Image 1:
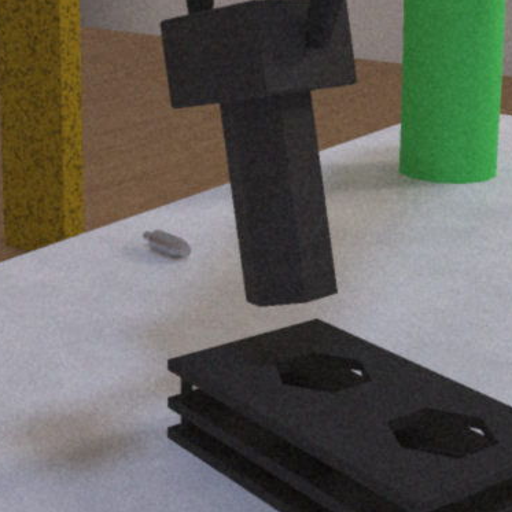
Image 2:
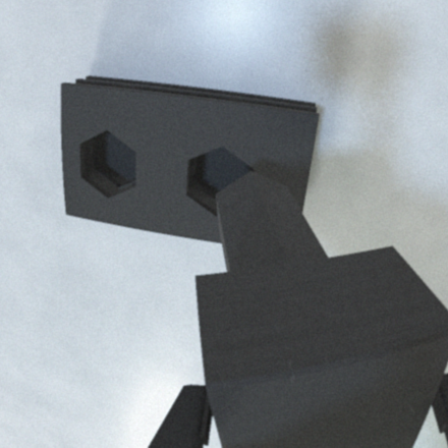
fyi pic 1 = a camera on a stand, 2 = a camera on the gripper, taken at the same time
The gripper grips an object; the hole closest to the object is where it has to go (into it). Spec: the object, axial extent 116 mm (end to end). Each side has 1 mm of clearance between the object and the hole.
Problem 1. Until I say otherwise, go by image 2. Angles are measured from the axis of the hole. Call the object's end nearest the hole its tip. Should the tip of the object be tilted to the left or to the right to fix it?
The tip should be tilted to the right.
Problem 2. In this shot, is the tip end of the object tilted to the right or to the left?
It's tilted to the left.
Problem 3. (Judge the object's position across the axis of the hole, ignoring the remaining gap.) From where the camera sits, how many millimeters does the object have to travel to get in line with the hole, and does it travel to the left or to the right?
19.4 mm, to the left
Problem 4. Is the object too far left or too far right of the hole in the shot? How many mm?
Right, 19.4 mm
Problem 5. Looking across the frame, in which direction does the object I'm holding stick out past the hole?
To the right.
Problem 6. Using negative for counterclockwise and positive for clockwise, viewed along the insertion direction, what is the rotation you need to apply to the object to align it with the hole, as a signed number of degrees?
+9°
